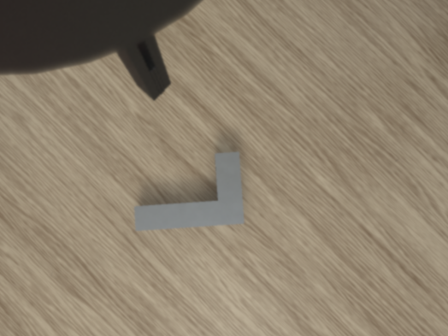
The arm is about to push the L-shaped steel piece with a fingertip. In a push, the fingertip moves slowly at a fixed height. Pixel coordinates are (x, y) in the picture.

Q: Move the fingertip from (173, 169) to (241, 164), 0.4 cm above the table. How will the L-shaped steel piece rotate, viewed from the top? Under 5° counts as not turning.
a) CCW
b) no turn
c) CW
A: c
